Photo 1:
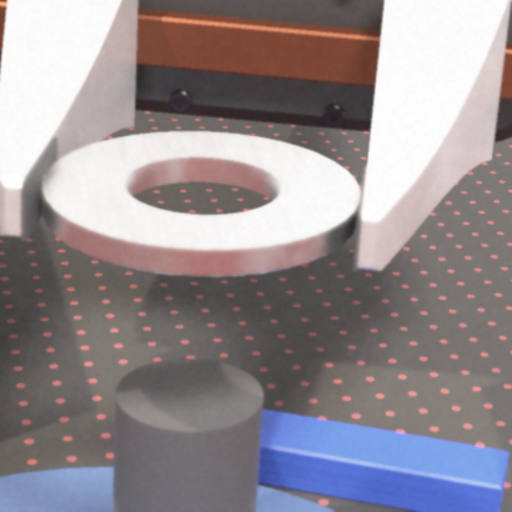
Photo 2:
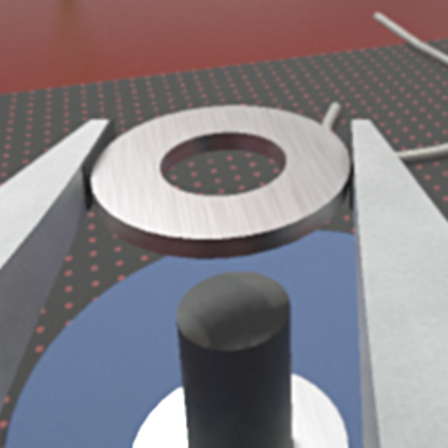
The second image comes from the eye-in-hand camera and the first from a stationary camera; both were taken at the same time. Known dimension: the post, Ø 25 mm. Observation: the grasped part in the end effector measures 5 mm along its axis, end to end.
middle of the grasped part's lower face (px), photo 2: (224, 181)
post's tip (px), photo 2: (234, 307)

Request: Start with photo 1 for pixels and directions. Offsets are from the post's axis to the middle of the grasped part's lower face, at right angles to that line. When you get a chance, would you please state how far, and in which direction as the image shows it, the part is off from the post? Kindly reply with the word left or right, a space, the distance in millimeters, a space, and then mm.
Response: right 1 mm

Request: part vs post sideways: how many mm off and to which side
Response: 1 mm, right
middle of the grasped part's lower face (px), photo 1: (202, 210)
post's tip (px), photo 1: (190, 393)
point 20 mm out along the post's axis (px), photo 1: (194, 287)

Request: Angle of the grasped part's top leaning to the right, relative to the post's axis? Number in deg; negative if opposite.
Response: -1

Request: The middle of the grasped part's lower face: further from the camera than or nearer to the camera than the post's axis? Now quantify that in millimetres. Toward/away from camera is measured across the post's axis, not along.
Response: further, 2 mm
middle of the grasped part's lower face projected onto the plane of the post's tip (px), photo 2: (231, 313)
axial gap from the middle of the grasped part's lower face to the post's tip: 33 mm
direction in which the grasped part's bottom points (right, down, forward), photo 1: [-0.08, 0.93, 0.36]
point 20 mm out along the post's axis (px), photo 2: (230, 230)
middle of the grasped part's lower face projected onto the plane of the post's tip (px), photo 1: (194, 388)
